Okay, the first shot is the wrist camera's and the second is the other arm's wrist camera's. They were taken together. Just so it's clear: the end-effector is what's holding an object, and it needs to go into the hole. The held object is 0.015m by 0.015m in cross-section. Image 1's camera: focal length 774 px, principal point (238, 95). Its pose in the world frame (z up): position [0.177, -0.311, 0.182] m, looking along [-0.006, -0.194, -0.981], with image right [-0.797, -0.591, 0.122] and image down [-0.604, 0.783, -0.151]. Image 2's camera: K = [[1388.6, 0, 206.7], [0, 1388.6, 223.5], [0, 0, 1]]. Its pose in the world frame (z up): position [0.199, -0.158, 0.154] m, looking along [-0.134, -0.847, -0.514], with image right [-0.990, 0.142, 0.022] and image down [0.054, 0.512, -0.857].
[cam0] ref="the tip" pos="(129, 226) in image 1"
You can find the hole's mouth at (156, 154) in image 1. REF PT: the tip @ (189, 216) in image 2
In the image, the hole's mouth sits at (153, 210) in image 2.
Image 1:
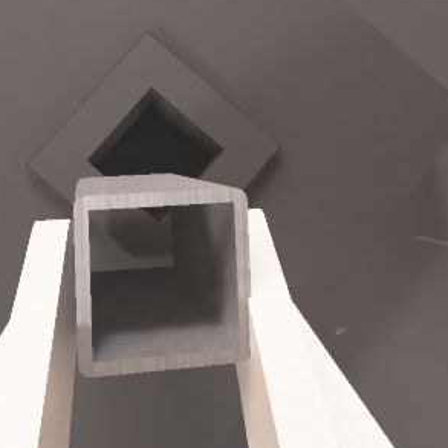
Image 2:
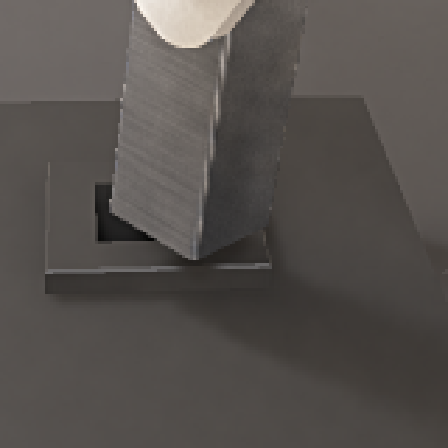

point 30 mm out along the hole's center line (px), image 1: (160, 136)
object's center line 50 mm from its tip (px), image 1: (164, 279)
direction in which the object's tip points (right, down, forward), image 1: [-0.20, 0.07, 0.98]
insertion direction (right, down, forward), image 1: [-0.12, 0.15, 0.98]
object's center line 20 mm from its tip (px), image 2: (210, 74)
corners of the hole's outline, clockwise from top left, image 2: (94, 183), (205, 181), (215, 238), (96, 241)
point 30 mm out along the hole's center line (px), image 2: (153, 2)
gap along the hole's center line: 5.4 mm
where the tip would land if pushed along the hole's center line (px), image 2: (188, 252)
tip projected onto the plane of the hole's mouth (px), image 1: (129, 225)
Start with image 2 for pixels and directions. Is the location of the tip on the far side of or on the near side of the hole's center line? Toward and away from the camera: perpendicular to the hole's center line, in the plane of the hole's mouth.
near side
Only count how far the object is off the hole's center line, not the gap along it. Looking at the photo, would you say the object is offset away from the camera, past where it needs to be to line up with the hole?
No
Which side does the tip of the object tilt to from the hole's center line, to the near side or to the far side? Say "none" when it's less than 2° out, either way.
none
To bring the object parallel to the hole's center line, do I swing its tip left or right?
right
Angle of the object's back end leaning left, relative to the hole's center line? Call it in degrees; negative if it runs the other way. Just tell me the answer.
-6
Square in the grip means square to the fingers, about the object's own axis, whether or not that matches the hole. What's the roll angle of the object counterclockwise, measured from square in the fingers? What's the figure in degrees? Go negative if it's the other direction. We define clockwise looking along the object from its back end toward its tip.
0
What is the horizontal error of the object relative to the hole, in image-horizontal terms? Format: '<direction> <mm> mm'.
right 4.8 mm
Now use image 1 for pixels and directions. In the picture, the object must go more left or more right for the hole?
More right
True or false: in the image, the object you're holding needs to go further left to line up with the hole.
False
